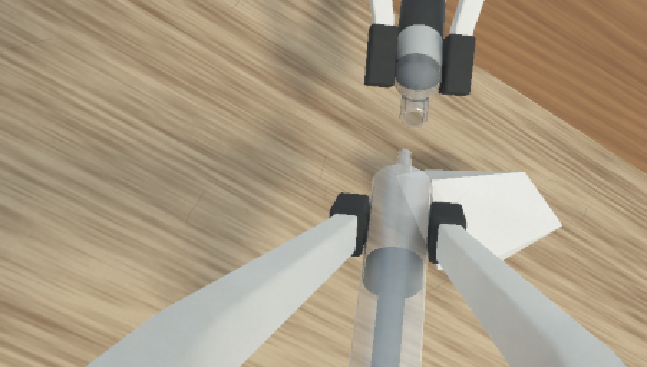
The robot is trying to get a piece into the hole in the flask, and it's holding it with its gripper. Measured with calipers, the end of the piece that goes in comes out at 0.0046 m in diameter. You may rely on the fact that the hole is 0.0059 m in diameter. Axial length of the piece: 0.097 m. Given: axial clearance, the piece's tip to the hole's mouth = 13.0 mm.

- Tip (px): (404, 153)
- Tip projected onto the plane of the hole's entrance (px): (407, 121)
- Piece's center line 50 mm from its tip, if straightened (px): (390, 305)
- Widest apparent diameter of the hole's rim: 20 px
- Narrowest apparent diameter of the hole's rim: 14 px
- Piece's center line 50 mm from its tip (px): (391, 301)
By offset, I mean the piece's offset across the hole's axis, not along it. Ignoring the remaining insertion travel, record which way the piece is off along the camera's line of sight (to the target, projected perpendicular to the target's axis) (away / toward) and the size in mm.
Away, 1.2 mm
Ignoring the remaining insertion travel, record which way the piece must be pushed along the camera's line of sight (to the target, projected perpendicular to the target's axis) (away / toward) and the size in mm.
Toward, 1.2 mm
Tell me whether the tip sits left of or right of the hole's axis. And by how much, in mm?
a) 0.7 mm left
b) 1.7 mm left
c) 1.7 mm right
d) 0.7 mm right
b
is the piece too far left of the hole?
yes
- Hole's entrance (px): (413, 118)
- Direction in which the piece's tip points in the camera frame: [0.04, -0.79, 0.61]
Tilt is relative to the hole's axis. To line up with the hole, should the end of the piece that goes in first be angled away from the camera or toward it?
toward
